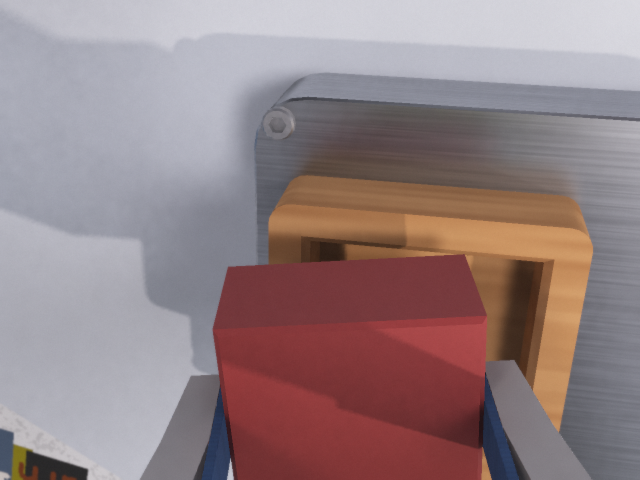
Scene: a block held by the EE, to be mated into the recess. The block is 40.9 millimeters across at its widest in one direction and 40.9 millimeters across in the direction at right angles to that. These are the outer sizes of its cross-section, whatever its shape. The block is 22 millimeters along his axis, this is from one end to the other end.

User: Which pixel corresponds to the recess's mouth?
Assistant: [415, 353]
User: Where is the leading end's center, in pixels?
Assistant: [350, 356]
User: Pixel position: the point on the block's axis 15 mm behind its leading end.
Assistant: [353, 407]
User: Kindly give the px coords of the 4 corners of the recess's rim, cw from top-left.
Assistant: [308, 244], [544, 266], [514, 454], [306, 427]
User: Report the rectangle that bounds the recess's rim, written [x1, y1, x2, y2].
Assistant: [306, 244, 544, 454]
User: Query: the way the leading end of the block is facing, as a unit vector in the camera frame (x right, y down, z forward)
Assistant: [0.01, -0.43, 0.90]
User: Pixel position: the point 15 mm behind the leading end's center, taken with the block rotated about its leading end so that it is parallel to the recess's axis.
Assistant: [338, 406]
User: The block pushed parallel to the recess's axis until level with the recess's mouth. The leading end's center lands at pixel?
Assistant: [359, 322]
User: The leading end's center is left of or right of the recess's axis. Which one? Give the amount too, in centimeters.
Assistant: 1.21 cm left
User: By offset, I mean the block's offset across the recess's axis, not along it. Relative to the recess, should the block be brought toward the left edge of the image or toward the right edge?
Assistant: It should be brought toward the right edge.
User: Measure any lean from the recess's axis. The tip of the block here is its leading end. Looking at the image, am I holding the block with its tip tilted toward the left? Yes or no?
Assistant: Yes
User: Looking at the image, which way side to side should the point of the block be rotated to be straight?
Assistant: Right
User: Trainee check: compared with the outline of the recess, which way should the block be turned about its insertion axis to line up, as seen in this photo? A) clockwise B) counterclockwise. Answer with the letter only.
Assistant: A
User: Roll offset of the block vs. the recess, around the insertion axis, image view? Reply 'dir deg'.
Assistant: ccw 4.7
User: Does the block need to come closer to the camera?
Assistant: No.
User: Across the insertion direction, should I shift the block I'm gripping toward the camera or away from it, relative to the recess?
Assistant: I should shift it away from the camera.
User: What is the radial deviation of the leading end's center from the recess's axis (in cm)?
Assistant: 1.30
